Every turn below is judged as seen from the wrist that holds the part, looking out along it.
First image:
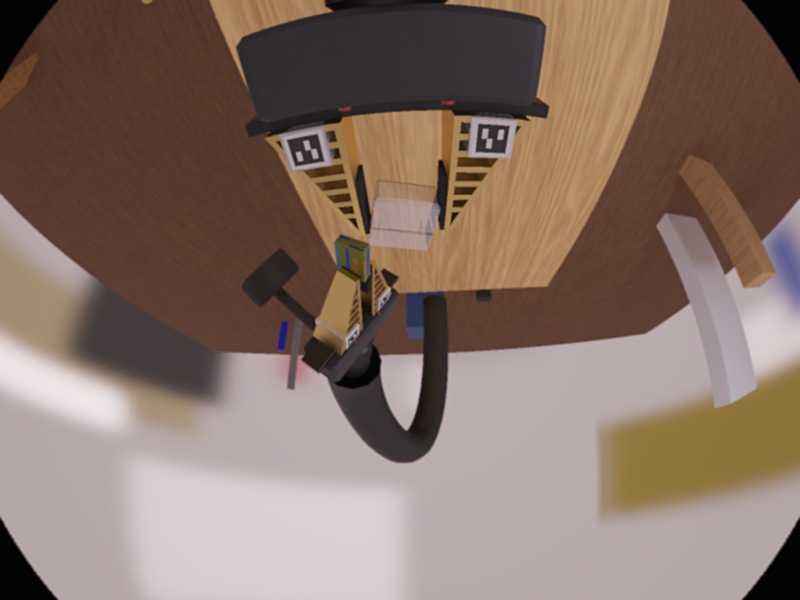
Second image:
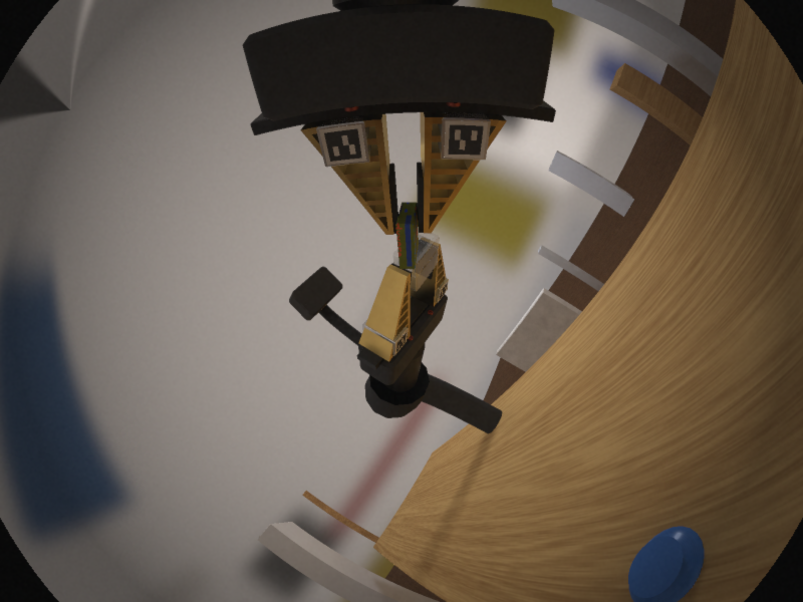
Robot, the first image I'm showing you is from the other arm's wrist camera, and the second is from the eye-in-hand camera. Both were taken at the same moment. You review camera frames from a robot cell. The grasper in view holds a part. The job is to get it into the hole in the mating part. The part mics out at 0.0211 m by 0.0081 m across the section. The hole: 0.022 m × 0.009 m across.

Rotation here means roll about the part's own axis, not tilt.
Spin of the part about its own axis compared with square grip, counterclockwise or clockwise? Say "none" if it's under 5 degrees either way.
Clockwise
